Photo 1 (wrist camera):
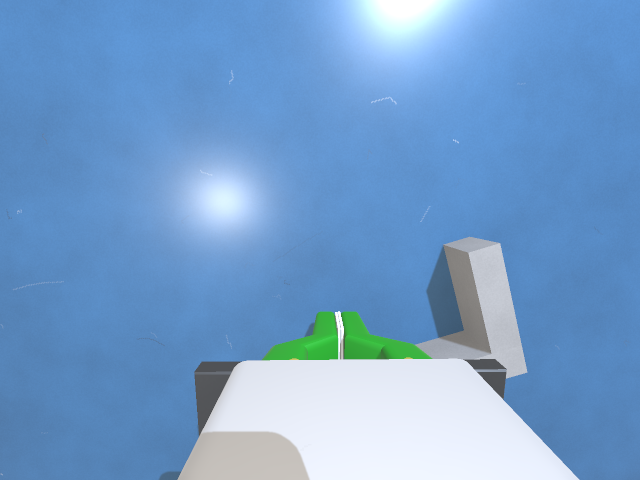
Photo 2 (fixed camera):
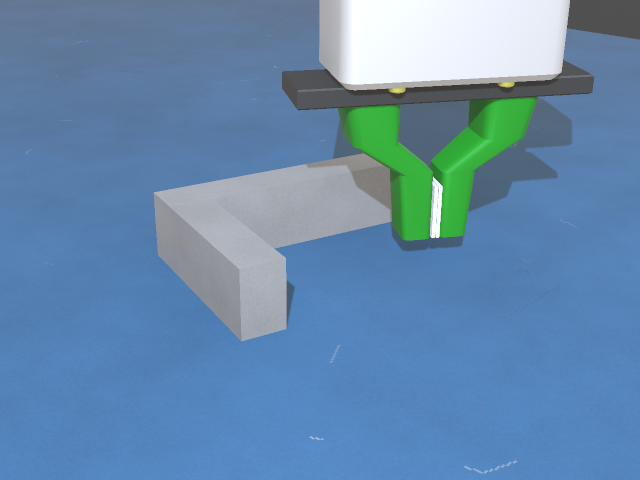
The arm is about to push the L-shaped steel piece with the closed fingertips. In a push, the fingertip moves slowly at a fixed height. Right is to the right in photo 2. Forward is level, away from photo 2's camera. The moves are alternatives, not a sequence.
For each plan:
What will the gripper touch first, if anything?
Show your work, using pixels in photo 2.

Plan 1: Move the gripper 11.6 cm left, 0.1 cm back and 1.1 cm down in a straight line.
Path of the gripper's tip: (428, 229) to (79, 259)
Height above the table: 0.9 cm to -0.3 cm
After 3.7 cm, a finger hits the L-shaped steel piece at (277, 183).
Answer: The L-shaped steel piece

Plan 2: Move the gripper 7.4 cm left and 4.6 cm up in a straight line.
Path of the gripper's tip: (428, 229) to (195, 92)
Height above the table: 0.9 cm to 5.5 cm
Nothing is in the way.
Answer: Nothing

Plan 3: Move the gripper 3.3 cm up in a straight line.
Path of the gripper's tip: (428, 229) to (434, 134)
Height above the table: 0.9 cm to 4.1 cm
Nothing is in the way.
Answer: Nothing

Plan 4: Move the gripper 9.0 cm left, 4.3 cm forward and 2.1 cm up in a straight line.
Path of the gripper's tip: (428, 229) to (169, 126)
Height above the table: 0.9 cm to 3.0 cm
After 2.4 cm, a finger hits the L-shaped steel piece at (327, 147).
Answer: The L-shaped steel piece
